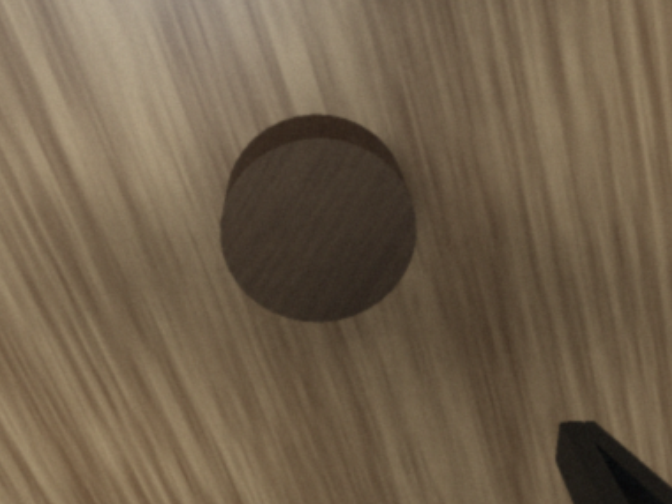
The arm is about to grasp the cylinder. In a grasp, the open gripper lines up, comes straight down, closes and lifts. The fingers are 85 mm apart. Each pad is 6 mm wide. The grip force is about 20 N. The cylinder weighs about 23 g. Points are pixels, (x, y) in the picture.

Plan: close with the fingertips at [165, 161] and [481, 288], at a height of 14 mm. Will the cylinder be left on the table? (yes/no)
no
